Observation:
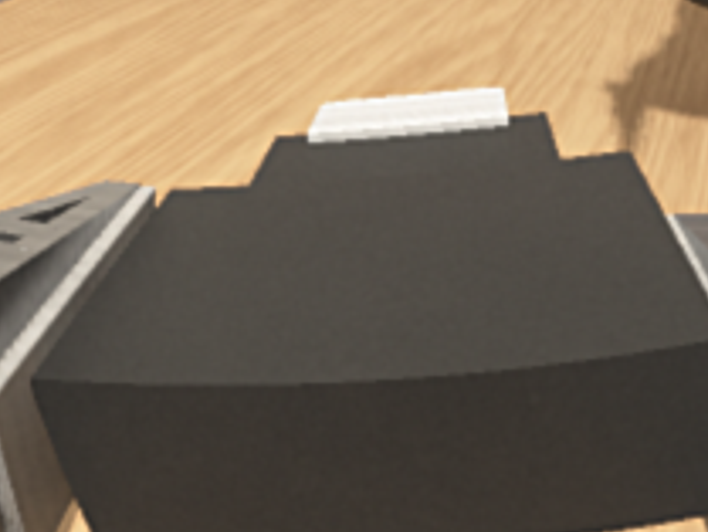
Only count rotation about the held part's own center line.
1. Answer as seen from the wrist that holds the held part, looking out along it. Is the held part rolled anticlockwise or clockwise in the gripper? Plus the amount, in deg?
9° anticlockwise
